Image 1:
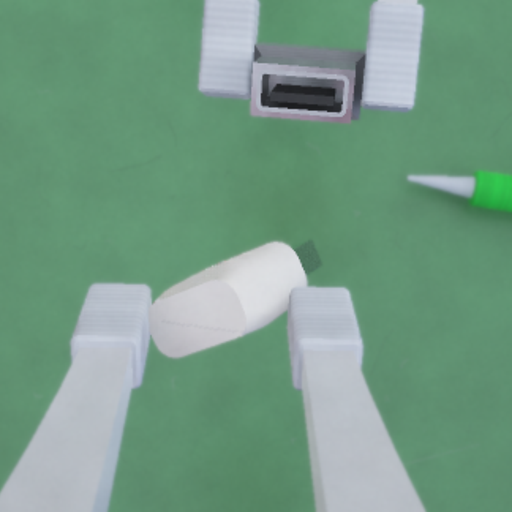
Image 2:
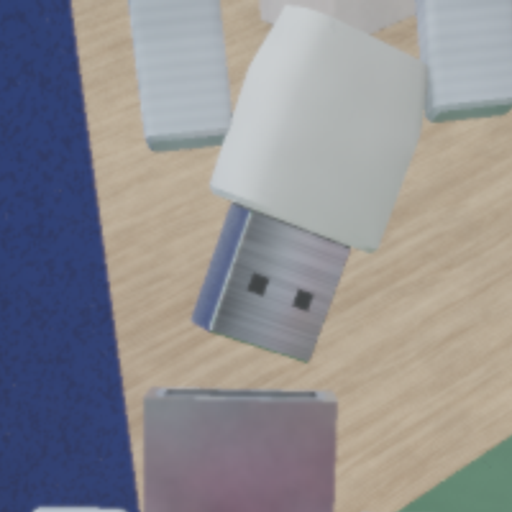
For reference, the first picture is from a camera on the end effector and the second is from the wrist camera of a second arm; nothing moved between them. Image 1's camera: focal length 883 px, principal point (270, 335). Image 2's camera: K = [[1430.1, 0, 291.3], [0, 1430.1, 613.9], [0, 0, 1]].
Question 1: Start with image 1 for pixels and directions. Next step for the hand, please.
Tilt the held part's tail end 19 degrees right, pivoting on its tip. Roll it 30 degrees clockwise, as seen from its tail end. Shift the held part 2.1 mm right and 26.0 mm up in the image. Then slide it straight in.
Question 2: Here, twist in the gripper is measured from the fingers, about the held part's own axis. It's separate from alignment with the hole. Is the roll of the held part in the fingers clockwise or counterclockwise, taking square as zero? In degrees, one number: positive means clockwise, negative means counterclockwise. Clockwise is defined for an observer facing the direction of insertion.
-27
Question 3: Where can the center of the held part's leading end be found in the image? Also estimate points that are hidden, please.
(285, 263)
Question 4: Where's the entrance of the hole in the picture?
(302, 93)
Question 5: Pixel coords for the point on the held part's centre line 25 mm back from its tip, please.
(212, 309)
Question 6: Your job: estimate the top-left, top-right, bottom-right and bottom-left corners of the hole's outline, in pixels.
(262, 73), (344, 79), (341, 112), (260, 106)
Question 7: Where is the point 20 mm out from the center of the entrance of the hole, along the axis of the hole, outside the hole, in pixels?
(293, 111)
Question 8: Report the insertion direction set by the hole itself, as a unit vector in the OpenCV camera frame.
[0.09, -0.37, 0.92]
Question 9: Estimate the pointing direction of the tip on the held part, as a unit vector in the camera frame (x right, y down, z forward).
[0.41, -0.31, 0.86]
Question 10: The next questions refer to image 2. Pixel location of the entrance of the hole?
(241, 394)
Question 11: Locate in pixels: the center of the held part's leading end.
(250, 343)
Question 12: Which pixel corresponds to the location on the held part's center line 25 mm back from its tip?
(340, 89)
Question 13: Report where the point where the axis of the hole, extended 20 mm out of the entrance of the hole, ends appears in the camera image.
(244, 133)
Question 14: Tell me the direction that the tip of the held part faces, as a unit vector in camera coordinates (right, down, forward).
[-0.35, 0.91, 0.24]
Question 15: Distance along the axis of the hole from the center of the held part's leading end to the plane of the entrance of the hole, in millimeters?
2.1 mm
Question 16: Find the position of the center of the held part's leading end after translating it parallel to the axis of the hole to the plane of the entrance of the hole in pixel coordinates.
(249, 364)
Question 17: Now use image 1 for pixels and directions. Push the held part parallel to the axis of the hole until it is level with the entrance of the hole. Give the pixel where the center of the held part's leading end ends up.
(286, 260)
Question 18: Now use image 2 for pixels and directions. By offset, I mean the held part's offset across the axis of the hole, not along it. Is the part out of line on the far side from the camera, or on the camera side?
On the far side from the camera, 26.1 mm.
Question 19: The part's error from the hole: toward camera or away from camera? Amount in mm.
Away from camera, 26.1 mm.
